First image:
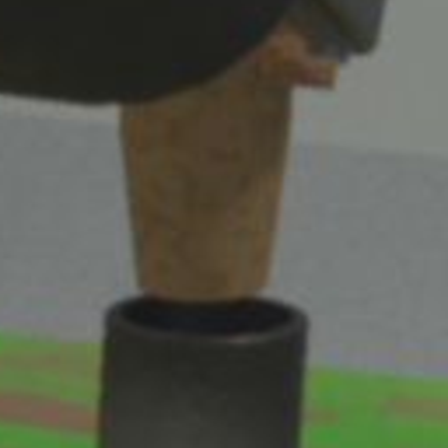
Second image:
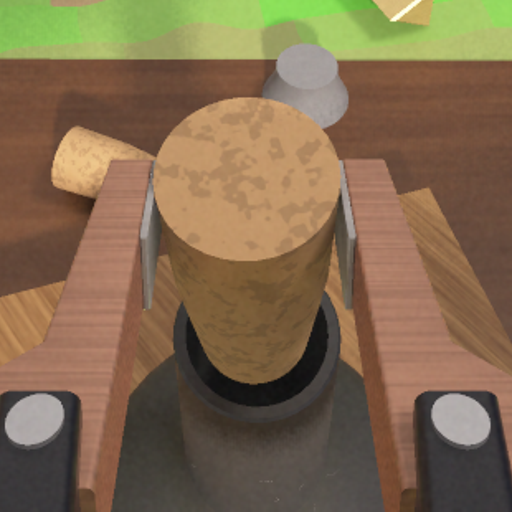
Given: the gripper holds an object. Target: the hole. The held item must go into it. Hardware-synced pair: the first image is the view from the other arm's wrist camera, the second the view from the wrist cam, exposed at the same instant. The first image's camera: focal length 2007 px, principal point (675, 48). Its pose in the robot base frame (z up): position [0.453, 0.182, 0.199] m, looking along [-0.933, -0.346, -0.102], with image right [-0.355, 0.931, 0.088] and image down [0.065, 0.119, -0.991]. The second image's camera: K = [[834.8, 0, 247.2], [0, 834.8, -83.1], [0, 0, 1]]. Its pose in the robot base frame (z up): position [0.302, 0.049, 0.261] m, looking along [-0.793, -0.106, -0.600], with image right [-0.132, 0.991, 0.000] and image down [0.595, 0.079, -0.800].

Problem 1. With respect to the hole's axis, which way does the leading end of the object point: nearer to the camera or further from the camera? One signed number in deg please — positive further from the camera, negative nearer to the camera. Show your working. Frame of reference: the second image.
Leading end at (254, 325)
30 mm back along its center line: (248, 214)
If it were straight, that would be at (255, 205)
The difference has a component of 8.6 px nearer to the camera
At about 7.0 px/mm, that's 8.6 / 7.0 = 1.2 mm
Its back end leans asin(1.2 / 30) = 2° that way, so its leading end points further from the camera
Final answer: 2
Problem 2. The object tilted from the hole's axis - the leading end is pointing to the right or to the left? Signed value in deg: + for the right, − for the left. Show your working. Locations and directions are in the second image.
Leading end at (254, 325)
30 mm back along its center line: (248, 214)
If it were straight, that would be at (255, 205)
The difference has a component of 6.7 px to the left
At about 7.95 px/mm, that's 6.7 / 7.95 = 0.8 mm
Its back end leans asin(0.8 / 30) = 2° that way, so its leading end points to the right
Final answer: 2
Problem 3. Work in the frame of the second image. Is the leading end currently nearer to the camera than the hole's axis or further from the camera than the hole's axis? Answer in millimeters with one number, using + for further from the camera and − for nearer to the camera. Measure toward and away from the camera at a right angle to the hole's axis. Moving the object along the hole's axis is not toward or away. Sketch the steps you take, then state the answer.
The second image: leading end at (254, 325), hole at (256, 330)
The first image: leading end at (202, 284), hole at (208, 313)
Let g be the gap along the axis, d the offset away from the second image's camera, and s the offset to the right in the second image
s ≈ -0.4 mm
In the second image it looks 0.7 mm out along the axis: 0.45 g + 0.89 d = 0.7
In the first image it looks 3.7 mm out along the axis: 0.97 g + 0.22 d - 0.11 s = 3.7
Solving: g = 4.1 mm, d = -1.3 mm
Final answer: -1.3
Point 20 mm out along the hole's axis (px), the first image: (218, 158)
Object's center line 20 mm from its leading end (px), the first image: (205, 128)
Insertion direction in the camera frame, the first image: [-0.09, 0.99, 0.10]
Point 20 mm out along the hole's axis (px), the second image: (257, 257)
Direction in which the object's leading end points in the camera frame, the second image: [0.03, 0.77, 0.63]
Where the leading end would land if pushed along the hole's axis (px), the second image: (254, 339)
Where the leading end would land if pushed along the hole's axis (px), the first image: (200, 315)
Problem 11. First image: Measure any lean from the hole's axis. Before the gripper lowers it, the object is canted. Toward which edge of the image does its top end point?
Left
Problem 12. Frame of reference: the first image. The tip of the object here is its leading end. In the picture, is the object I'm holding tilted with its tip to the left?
No
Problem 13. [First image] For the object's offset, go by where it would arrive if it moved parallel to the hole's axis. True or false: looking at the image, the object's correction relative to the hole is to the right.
True
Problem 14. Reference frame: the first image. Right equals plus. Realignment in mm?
0.9 mm
